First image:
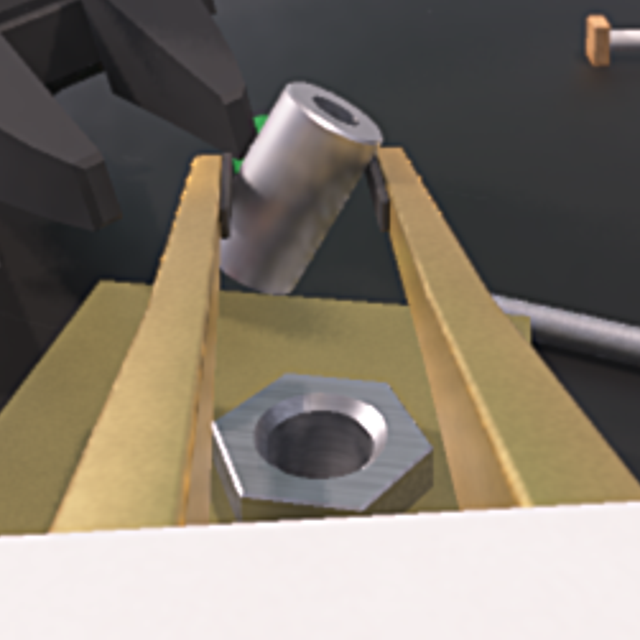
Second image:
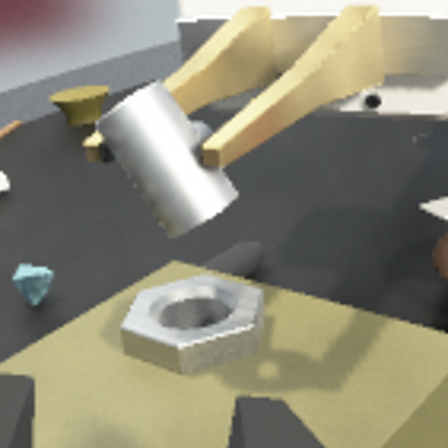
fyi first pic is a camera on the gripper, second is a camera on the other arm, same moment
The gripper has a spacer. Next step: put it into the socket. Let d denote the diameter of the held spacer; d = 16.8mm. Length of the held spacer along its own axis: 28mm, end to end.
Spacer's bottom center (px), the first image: (248, 259)
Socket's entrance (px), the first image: (319, 433)
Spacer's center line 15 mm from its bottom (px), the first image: (293, 182)
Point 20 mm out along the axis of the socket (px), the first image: (316, 321)
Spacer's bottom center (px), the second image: (204, 216)
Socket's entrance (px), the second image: (192, 307)
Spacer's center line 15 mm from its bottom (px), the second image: (163, 155)
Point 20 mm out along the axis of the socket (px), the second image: (182, 228)
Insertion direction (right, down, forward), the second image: [0.14, 0.86, 0.49]
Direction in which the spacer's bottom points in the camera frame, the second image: [0.56, 0.81, 0.18]
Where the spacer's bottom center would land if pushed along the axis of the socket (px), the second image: (217, 329)
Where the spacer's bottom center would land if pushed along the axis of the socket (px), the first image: (255, 406)
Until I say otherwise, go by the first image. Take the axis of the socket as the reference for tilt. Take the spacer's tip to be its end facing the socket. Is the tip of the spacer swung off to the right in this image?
No.
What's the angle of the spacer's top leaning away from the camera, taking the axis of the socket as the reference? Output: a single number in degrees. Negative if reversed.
0
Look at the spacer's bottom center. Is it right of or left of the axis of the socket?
Left
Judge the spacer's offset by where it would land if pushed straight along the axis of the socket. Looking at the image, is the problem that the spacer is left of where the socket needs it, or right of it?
It's left of it.
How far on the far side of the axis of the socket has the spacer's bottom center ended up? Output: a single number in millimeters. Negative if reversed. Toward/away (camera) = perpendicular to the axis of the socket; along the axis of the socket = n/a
8
